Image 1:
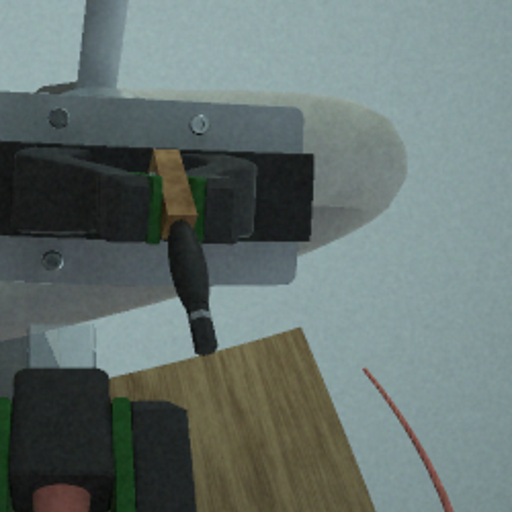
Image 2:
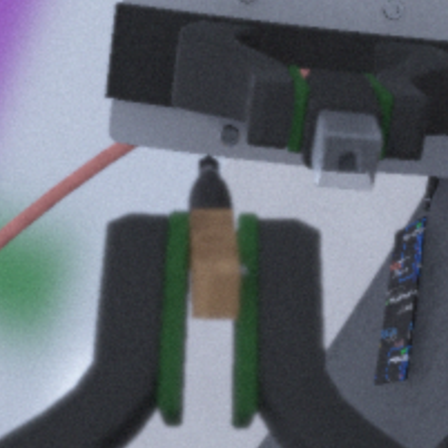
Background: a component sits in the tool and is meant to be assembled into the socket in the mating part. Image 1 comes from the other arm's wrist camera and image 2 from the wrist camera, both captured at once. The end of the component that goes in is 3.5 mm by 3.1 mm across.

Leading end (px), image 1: [206, 350]
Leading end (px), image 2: [208, 165]
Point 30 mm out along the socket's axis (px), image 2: [377, 278]

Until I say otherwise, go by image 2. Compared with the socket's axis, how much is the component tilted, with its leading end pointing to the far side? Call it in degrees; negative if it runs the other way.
7

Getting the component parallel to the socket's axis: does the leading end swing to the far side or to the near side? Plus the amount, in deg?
Near side, 7°

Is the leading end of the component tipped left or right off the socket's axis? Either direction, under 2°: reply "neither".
Left
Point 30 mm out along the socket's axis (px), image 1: [61, 207]
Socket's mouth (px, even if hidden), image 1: [61, 344]
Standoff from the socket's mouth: 0.04 cm
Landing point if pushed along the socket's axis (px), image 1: [207, 352]
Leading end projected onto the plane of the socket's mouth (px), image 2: [208, 164]
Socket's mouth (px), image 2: [349, 163]

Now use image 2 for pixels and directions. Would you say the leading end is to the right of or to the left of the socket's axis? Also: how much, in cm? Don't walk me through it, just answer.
Left, 2.10 cm

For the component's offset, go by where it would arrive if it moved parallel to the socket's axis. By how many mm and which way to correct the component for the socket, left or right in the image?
21.0 mm right
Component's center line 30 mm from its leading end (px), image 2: [212, 254]
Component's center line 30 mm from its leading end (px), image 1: [172, 200]

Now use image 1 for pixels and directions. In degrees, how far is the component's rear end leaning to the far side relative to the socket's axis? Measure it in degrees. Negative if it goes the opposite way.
-8

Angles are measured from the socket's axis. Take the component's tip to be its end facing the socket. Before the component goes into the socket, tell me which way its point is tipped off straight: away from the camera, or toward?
Away

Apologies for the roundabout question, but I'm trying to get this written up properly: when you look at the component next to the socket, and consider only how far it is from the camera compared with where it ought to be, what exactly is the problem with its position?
It's too far from the camera

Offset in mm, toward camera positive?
-5.4 mm
